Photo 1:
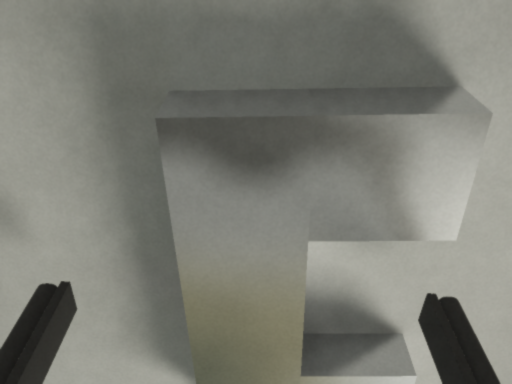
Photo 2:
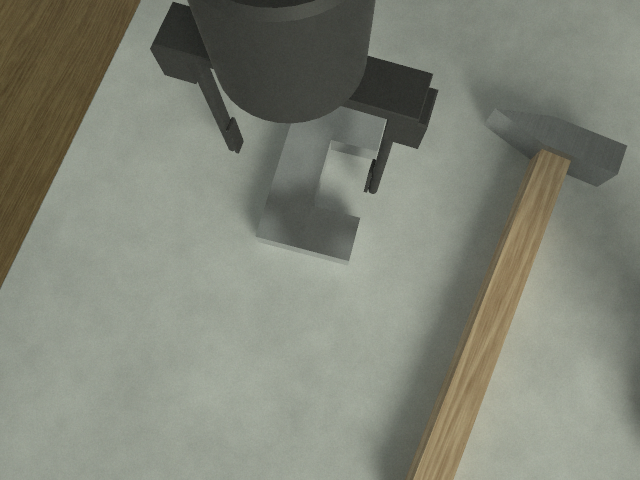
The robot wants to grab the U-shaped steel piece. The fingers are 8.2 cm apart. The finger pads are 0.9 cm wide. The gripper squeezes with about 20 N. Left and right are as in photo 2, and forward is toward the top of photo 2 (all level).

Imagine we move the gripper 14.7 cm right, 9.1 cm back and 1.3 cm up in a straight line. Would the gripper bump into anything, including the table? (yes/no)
yes
